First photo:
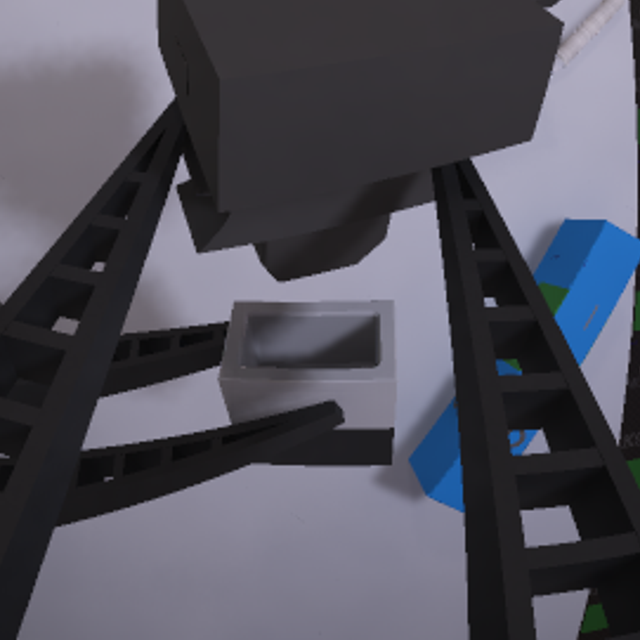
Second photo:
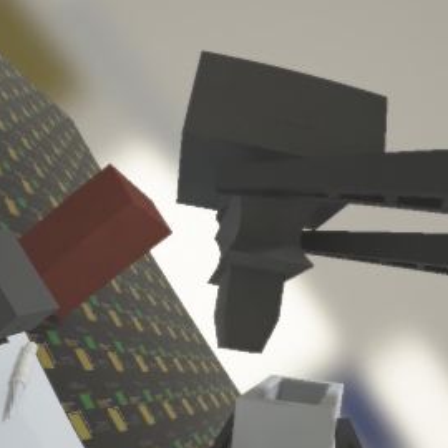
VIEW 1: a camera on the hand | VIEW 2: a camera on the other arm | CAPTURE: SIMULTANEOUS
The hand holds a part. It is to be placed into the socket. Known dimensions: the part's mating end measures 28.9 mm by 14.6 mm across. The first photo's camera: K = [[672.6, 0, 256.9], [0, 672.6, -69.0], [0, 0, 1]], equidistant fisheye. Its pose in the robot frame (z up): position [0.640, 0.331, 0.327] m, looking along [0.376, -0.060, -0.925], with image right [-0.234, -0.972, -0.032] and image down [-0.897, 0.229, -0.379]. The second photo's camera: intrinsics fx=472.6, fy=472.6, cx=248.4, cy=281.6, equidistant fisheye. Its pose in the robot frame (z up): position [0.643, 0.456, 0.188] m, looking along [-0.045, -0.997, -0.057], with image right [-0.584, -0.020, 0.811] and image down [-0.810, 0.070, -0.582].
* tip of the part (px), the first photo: (311, 258)
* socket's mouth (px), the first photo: (310, 339)
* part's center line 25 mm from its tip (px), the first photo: (322, 180)
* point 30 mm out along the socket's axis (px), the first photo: (300, 250)
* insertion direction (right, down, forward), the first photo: [0.11, 0.94, 0.32]
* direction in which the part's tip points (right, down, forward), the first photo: [-0.04, 0.93, 0.35]
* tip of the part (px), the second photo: (238, 350)
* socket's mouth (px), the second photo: (296, 389)
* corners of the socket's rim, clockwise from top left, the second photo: (257, 395), (280, 377), (329, 384), (317, 404)
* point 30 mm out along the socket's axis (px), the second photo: (308, 280)
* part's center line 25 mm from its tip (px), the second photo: (251, 263)
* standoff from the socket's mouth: 8.6 mm
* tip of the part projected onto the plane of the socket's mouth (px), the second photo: (235, 380)
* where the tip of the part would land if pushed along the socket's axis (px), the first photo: (313, 282)

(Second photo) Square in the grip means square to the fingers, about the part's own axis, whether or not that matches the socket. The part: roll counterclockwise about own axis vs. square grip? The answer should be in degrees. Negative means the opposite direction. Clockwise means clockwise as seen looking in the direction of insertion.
24

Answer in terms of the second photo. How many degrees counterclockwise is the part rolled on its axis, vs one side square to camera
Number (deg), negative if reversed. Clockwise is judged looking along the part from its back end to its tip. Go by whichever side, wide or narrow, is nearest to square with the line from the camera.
9

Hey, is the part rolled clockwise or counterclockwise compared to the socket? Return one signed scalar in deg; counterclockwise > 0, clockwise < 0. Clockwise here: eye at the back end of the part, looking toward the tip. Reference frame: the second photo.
24

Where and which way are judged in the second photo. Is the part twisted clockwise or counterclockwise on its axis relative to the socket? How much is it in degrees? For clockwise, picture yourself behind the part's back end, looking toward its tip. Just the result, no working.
24° counterclockwise

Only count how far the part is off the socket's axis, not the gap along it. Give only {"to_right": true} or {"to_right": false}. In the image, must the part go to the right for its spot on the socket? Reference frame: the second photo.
{"to_right": true}

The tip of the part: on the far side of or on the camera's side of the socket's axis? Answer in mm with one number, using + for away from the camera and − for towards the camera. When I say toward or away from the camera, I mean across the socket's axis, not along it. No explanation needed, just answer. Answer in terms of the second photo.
3.4

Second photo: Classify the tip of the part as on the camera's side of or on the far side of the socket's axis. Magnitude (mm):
3.4 mm to the far side

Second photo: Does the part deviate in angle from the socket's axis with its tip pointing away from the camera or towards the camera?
towards

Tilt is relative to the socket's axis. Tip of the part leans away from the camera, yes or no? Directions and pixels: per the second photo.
No

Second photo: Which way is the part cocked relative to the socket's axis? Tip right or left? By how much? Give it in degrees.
2° left

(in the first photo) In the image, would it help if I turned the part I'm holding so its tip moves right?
Yes

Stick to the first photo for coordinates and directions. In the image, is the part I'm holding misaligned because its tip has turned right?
No
